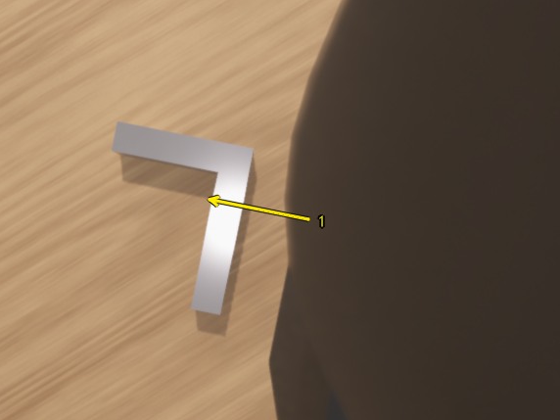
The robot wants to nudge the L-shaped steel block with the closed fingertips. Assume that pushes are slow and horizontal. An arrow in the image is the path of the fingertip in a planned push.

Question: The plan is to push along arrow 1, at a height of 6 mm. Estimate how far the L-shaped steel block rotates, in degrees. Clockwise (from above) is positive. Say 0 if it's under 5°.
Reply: 0
